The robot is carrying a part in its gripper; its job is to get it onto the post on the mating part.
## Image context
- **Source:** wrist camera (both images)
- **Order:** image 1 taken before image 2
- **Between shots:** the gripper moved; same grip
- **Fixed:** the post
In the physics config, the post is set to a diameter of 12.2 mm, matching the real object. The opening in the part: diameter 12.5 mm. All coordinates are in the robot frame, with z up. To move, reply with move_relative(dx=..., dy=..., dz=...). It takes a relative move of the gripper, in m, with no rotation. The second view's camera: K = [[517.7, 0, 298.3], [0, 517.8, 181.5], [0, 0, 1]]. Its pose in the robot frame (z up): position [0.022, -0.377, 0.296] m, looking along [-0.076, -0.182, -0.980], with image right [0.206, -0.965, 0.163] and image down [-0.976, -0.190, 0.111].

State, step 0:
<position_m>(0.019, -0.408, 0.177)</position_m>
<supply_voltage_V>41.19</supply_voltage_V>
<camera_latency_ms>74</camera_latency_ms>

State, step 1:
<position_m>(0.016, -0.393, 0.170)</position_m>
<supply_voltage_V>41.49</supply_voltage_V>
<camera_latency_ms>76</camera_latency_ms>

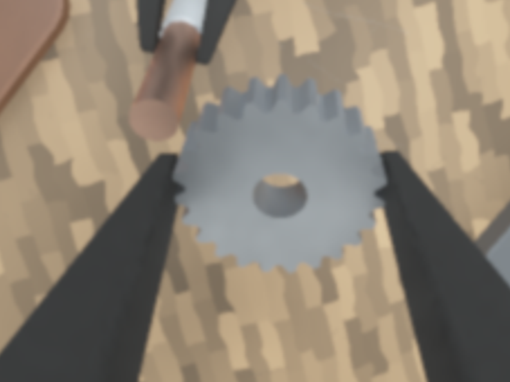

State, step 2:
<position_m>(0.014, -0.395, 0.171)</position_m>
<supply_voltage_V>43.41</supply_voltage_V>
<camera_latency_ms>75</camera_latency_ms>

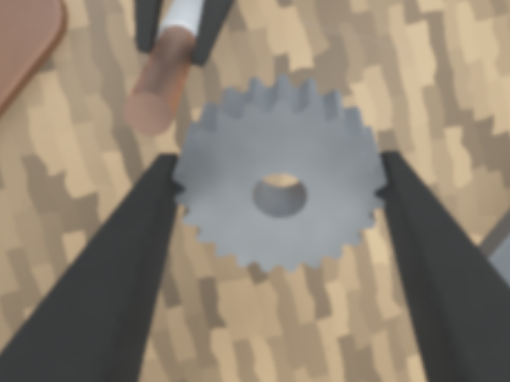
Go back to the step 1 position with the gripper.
move_relative(dx=0.002, dy=0.002, dz=-0.001)
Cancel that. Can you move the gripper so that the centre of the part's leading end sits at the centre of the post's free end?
move_relative(dx=0.005, dy=0.034, dz=-0.009)
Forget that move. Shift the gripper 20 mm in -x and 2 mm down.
move_relative(dx=-0.020, dy=0.000, dz=-0.002)
